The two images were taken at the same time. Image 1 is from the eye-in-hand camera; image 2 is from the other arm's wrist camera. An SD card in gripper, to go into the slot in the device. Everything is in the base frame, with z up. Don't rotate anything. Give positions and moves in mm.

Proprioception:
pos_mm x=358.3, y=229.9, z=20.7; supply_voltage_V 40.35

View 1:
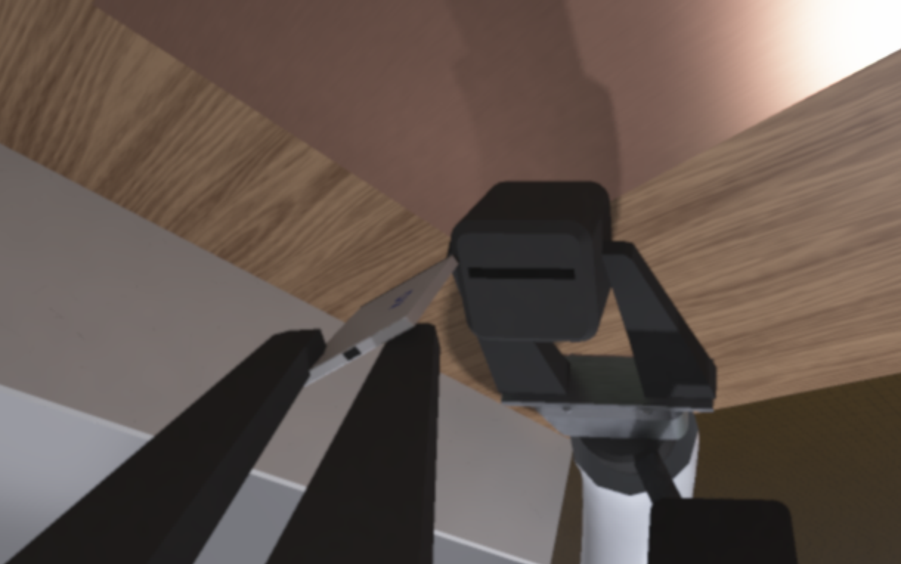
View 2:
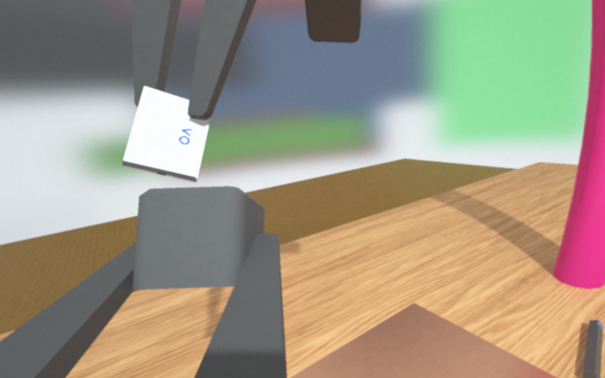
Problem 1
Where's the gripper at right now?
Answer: x=358.3, y=229.9, z=20.7
